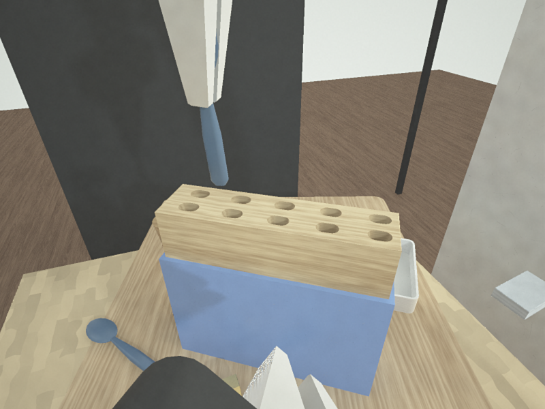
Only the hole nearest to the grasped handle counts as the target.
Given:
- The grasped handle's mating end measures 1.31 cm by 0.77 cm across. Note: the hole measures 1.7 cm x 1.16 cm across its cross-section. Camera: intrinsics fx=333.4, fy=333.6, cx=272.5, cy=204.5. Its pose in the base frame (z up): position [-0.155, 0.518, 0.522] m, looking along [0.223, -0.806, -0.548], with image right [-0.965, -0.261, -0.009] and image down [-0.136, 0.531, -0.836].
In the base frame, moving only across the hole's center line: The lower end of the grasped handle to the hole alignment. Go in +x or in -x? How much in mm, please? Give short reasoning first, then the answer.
Move right ≈ 6.3 mm, along [-0.91, -0.42, 0.00]
Move away from the camera ≈ 0.3 mm, along [0.42, -0.91, 0.00]
x: 6.3 × -0.91 + 0.3 × 0.42 = -5.6 mm
=> -x, 5.6 mm
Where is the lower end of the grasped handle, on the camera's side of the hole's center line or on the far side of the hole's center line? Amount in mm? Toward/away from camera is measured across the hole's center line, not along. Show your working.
Leading end at (220, 184), hole at (232, 213)
Gap along the axis ≈ 27.0 mm
Pushed straight in, it lands at (223, 214)
Its miss has a component of 0.2 px towards the camera
Scale that way ≈ 0.72 px/mm
Offset = 0.2 / 0.72 = 0.3 mm
=> camera's side, 0.3 mm
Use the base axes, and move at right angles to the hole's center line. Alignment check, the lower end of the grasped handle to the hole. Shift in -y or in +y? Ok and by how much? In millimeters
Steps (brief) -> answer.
Move right ≈ 6.3 mm, along [-0.91, -0.42, 0.00]
Move away from the camera ≈ 0.3 mm, along [0.42, -0.91, 0.00]
y: 6.3 × -0.42 + 0.3 × -0.91 = -2.9 mm
=> -y, 2.9 mm
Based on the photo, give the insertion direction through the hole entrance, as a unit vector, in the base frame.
[0.00, 0.00, -1.00]
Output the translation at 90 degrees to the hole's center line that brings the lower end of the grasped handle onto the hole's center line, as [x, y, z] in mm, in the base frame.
[-5.5, -2.9, 0.0]
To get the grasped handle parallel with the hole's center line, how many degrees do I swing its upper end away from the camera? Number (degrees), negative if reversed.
-2
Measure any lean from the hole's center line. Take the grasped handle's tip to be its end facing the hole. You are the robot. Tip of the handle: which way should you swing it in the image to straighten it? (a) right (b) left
b
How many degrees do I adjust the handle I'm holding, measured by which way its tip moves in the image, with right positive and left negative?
-3°
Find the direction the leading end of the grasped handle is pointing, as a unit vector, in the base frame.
[-0.07, 0.01, -1.00]
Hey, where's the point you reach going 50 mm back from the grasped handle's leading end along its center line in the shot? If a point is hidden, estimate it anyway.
(208, 116)
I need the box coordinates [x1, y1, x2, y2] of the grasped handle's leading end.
[215, 182, 225, 185]
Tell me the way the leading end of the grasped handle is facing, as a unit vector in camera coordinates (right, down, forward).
[0.08, 0.85, 0.52]
